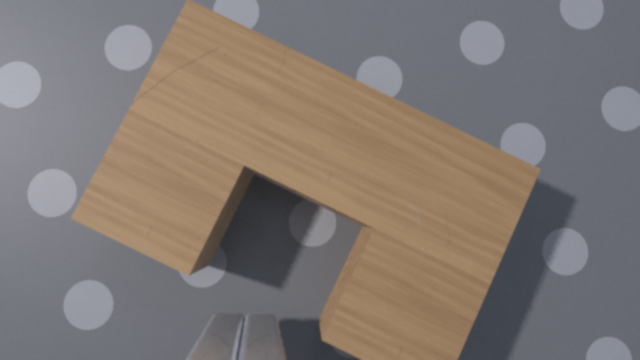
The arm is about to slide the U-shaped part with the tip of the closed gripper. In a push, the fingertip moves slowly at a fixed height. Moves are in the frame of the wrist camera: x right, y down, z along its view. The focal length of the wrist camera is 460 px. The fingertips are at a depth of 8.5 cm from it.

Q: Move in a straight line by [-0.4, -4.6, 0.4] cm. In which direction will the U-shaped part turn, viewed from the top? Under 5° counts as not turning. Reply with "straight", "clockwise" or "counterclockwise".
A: clockwise

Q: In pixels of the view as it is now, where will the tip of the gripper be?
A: [230, 82]
